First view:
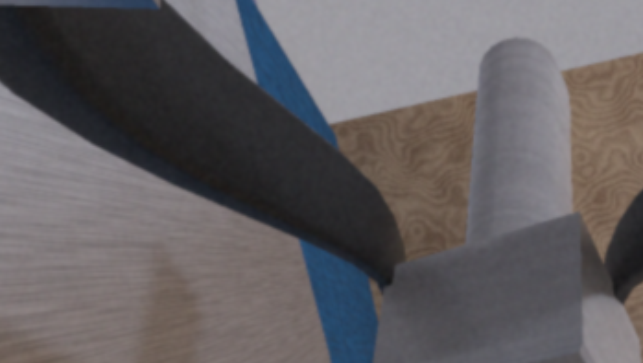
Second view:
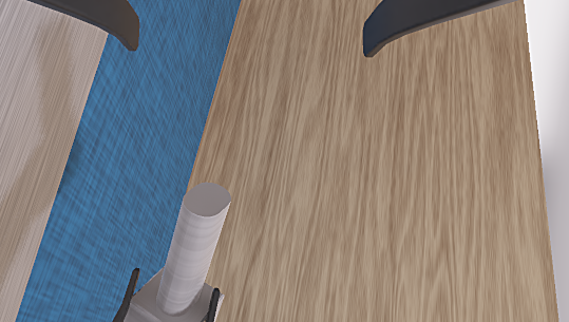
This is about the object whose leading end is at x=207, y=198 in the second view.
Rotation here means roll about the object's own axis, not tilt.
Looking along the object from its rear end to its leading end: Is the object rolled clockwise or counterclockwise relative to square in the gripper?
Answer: Counterclockwise
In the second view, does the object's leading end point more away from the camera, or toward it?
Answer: Toward
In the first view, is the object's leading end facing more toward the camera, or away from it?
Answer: Away
